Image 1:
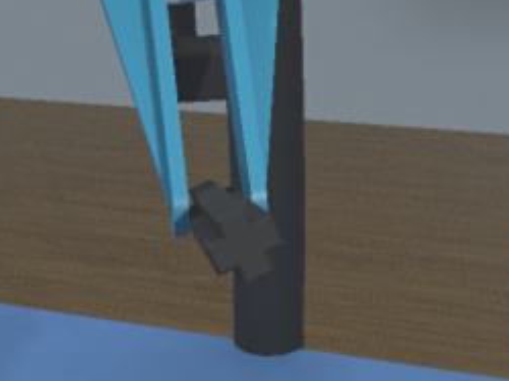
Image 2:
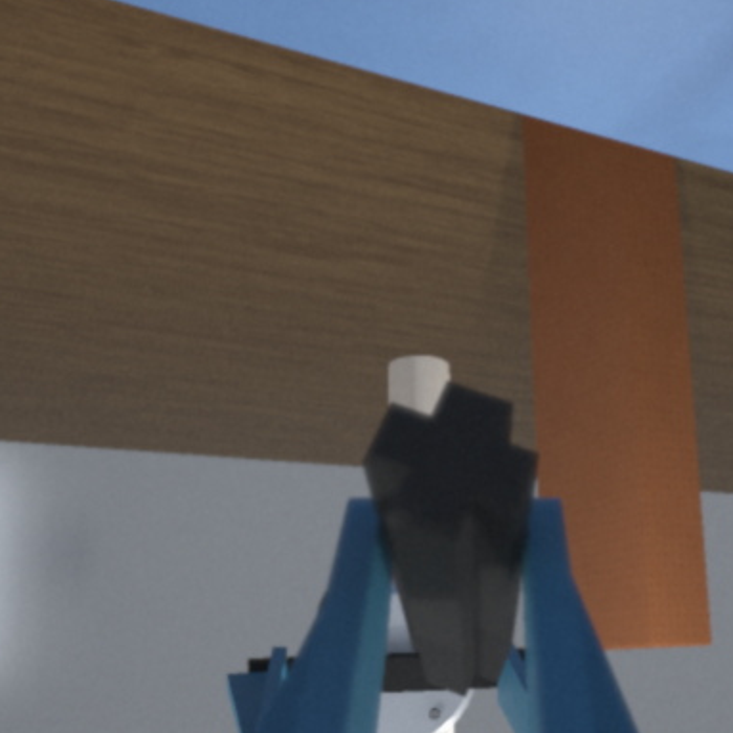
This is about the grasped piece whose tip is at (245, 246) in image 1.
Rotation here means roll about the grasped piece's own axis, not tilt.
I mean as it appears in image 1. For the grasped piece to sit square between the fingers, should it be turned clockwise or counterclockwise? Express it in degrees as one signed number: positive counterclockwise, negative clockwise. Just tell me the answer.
-21
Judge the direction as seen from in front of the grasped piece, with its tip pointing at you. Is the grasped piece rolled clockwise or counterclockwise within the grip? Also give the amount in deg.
21° counterclockwise
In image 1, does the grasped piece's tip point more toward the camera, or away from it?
Toward
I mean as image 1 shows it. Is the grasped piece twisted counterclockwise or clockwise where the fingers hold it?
Counterclockwise
